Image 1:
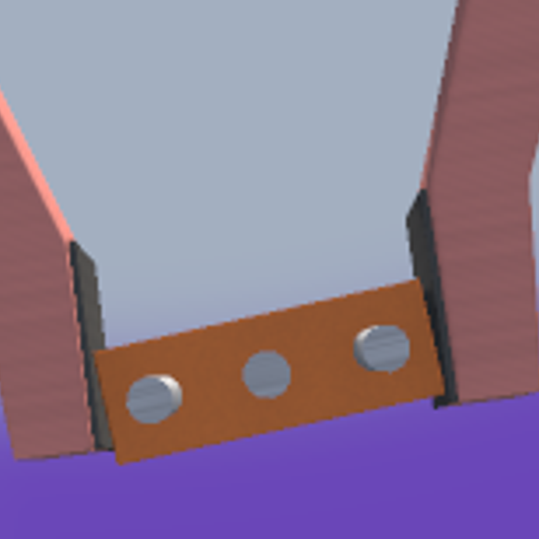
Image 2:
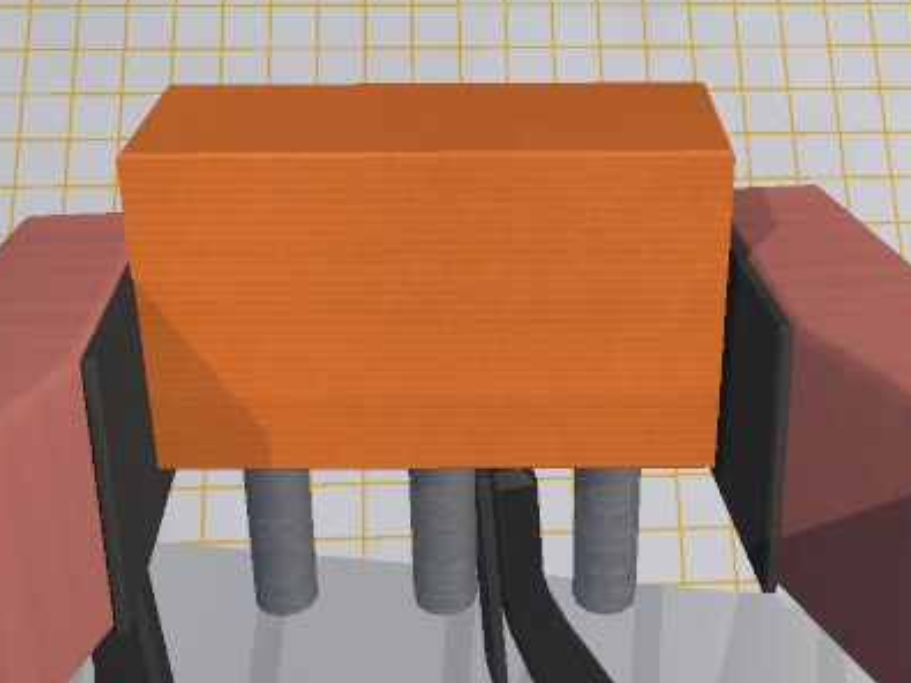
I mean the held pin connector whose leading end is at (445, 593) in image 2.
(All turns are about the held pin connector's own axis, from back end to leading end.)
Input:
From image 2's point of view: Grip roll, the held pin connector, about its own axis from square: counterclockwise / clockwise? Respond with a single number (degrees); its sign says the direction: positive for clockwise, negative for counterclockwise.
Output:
5
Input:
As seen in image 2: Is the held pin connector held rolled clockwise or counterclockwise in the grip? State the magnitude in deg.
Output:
clockwise, 5°
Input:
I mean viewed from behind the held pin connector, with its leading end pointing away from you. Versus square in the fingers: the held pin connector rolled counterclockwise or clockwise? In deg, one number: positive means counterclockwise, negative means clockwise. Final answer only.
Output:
-5
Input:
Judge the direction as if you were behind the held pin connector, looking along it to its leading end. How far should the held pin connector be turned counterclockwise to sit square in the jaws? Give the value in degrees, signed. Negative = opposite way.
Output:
5
